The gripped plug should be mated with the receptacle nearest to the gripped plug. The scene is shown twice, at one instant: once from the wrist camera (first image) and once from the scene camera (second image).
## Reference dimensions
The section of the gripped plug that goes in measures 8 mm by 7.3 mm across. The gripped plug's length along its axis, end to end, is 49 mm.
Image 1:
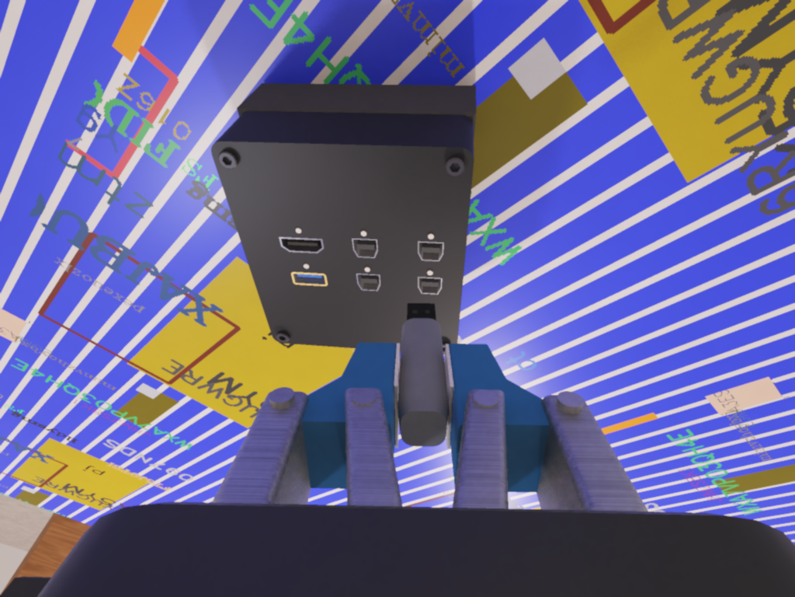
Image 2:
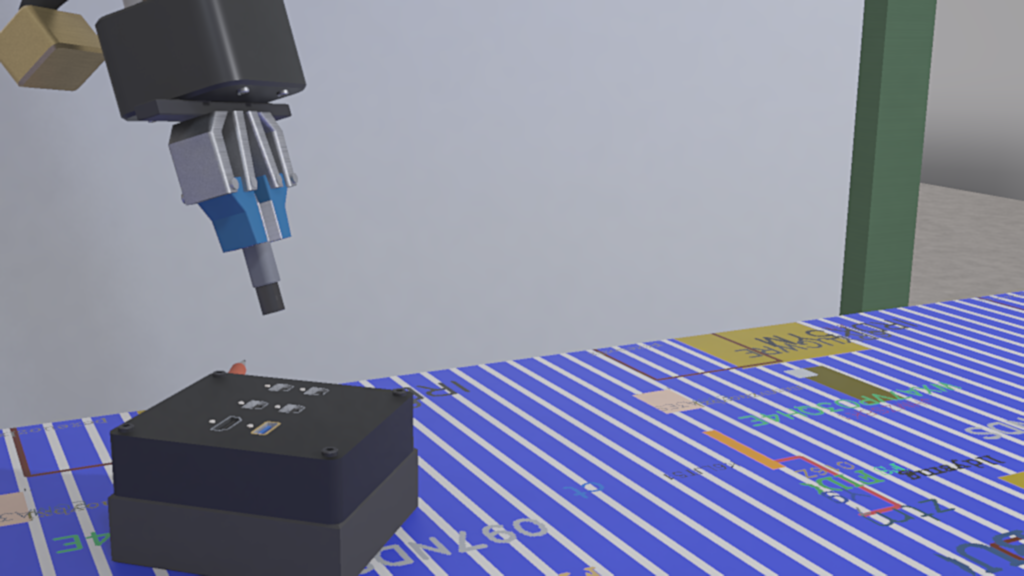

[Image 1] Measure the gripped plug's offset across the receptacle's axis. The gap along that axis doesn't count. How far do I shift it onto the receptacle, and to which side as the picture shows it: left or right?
0.9 mm to the right
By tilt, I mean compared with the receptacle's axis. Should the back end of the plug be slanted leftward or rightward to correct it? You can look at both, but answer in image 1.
It should be slanted leftward.
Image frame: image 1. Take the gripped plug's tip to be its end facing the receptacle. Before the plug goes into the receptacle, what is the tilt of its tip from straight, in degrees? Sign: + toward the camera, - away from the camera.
-18°
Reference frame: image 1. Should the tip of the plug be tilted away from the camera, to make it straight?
No
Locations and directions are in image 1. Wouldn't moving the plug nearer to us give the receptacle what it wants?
No
